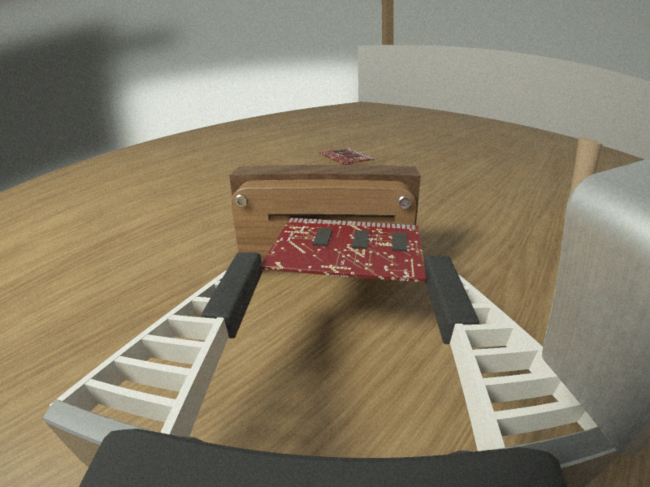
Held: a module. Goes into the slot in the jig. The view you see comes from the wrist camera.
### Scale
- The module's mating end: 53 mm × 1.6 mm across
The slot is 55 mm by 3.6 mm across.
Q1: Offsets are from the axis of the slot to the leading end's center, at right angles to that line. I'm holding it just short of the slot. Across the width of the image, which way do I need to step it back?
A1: To the left.
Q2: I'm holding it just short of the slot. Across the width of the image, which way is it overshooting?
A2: To the right.
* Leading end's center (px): (353,222)
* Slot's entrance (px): (331,218)
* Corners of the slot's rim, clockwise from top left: (267,213), (395,215), (395,222), (268,221)
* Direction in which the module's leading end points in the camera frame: [0.17, -0.47, 0.86]
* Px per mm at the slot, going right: 2.3
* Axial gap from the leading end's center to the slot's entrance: 6.1 mm
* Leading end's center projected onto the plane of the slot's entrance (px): (353,216)
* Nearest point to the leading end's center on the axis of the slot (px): (330,224)
